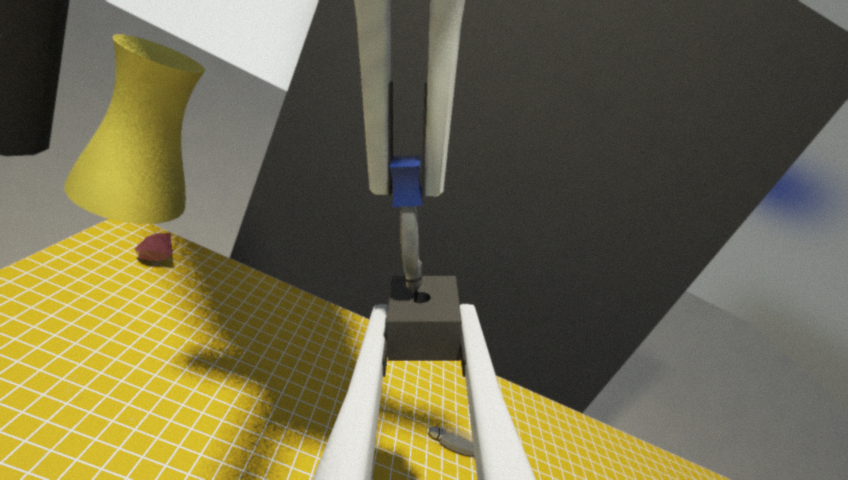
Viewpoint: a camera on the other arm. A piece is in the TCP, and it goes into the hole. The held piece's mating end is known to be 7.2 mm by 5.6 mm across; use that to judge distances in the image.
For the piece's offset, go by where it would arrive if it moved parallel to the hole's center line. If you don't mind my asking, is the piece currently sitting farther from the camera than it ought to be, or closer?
farther
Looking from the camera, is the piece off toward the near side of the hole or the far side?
Far side
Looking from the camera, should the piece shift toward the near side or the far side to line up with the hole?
Near side
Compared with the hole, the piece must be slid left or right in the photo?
Right
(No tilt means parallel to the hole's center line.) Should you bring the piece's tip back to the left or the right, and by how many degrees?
The left, 2°
